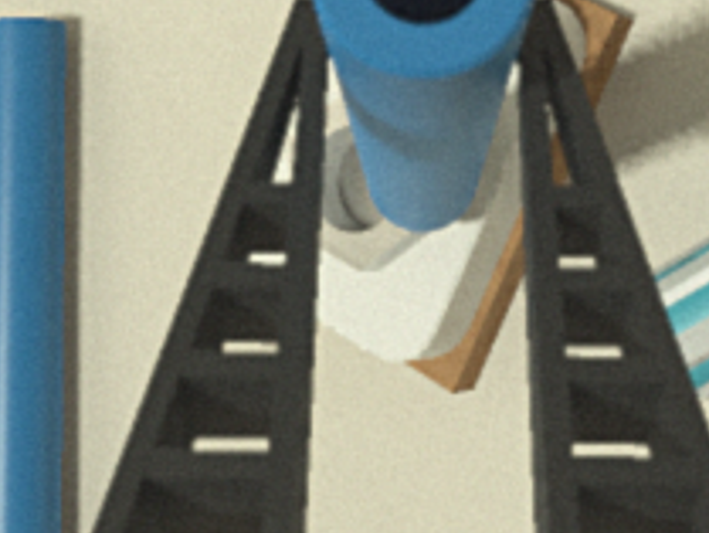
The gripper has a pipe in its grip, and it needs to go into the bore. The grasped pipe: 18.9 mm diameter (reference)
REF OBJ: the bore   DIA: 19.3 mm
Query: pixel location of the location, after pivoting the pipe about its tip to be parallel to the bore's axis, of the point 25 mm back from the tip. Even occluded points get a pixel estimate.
[347, 170]
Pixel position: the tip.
[422, 176]
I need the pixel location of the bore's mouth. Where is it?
[354, 178]
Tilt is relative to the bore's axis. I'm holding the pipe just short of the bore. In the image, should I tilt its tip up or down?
Up
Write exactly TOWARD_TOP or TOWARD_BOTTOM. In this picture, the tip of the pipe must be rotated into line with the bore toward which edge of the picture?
TOWARD_TOP
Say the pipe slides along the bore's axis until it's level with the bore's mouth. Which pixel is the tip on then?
[438, 178]
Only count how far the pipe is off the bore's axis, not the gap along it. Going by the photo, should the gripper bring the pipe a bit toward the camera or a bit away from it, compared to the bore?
A bit away from the camera, 17 mm.
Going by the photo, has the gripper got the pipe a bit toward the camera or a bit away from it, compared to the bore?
A bit toward the camera, 17 mm.
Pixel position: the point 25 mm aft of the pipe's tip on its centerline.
[422, 156]
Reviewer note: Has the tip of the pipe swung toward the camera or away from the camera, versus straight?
The tip has swung 28° away from the camera.
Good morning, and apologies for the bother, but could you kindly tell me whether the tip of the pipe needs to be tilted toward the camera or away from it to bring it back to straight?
Toward
